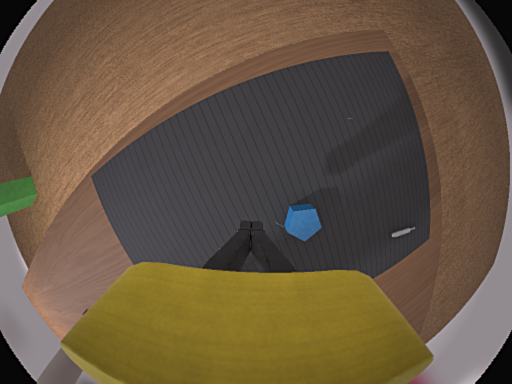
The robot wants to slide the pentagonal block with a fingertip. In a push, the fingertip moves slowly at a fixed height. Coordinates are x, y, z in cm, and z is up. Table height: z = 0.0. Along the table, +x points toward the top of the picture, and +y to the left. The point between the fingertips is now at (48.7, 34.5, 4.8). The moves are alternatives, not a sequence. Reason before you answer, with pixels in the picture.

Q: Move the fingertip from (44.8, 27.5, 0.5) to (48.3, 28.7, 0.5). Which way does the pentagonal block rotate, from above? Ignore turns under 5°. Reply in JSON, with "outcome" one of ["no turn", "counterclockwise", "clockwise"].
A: Center of mass: (302, 221)
Path: (316, 247) to (309, 218)
Looking along the push, its line passes 0.9 cm right of the center of mass.
Pushing on the right turns it counterclockwise.
Answer: {"outcome": "counterclockwise"}

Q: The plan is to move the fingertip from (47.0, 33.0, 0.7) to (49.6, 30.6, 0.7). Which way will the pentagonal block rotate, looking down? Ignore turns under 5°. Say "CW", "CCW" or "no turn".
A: Center of mass: (302, 221)
Path: (267, 231) to (292, 206)
Looking along the push, its line passes 1.8 cm left of the center of mass.
Pushing on the left turns it clockwise.
Answer: CW

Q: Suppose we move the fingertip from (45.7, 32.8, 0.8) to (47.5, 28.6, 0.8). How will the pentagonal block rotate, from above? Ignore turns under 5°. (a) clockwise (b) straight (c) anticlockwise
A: Center of mass: (302, 221)
Path: (269, 243) to (309, 226)
Looking along the push, its line passes 0.9 cm right of the center of mass.
Pushing on the right turns it counterclockwise.
Answer: c

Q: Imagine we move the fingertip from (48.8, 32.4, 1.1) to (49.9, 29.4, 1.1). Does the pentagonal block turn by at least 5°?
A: Center of mass: (302, 221)
Path: (273, 215) to (305, 204)
Looking along the push, its line passes 1.6 cm left of the center of mass.
Pushing on the left turns it clockwise.
Answer: Yes.
